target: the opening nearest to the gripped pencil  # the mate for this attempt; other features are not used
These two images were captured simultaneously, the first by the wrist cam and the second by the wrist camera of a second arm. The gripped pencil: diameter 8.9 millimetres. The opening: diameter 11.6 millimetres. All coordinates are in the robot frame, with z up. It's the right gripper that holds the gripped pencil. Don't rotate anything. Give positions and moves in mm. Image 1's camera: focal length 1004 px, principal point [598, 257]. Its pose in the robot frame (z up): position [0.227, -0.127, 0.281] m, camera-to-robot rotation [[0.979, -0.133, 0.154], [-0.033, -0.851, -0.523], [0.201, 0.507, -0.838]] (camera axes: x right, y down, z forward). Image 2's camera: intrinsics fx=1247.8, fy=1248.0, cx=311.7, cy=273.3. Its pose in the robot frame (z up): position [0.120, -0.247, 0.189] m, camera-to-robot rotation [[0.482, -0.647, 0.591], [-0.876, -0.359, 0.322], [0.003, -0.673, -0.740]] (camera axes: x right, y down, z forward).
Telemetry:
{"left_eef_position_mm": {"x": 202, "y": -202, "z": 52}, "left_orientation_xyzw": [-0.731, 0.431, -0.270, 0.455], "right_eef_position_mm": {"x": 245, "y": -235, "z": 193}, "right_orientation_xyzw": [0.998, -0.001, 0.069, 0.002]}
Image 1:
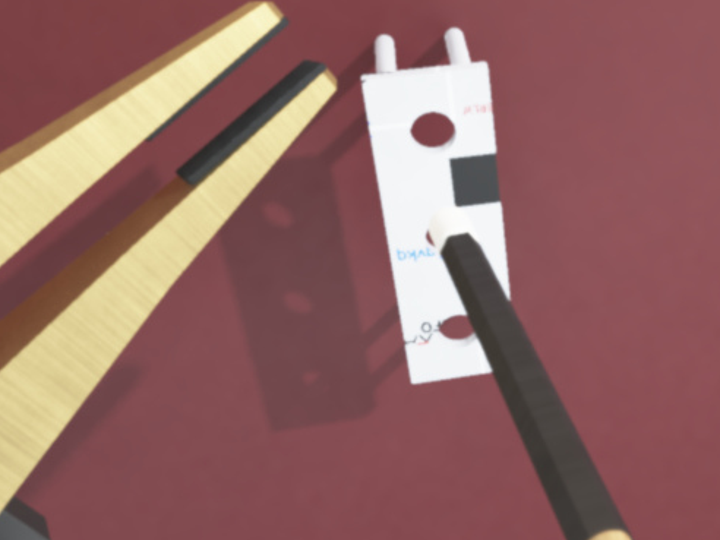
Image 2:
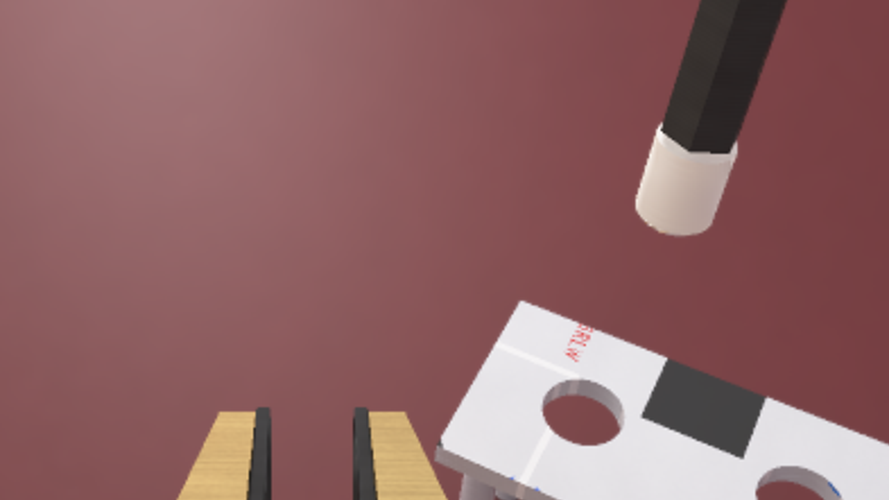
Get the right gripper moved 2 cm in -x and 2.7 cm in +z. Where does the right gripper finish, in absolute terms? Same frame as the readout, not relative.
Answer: {"x": 225, "y": -235, "z": 220}
